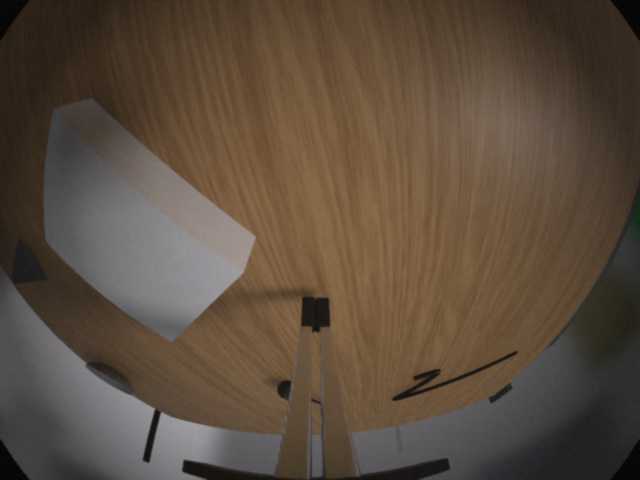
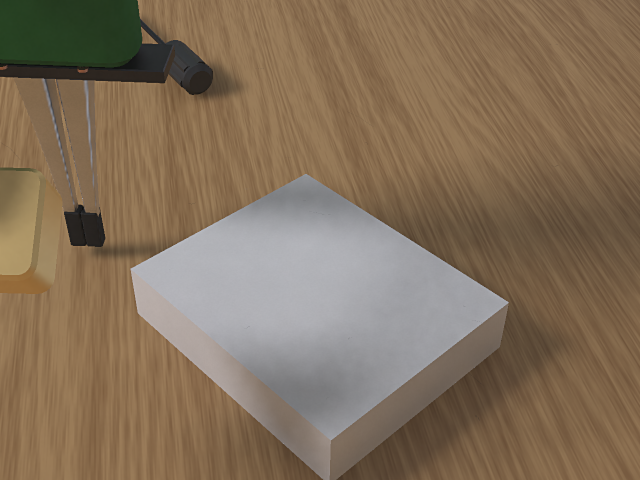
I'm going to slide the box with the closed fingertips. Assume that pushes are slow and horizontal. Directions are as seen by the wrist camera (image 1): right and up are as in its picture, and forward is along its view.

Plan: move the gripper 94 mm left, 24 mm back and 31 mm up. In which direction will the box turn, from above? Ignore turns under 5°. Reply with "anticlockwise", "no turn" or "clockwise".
no turn

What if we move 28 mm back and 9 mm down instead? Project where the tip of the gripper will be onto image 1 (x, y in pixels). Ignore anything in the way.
(314, 330)

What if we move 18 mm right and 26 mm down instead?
(344, 339)

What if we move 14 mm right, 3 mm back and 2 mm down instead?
(338, 305)
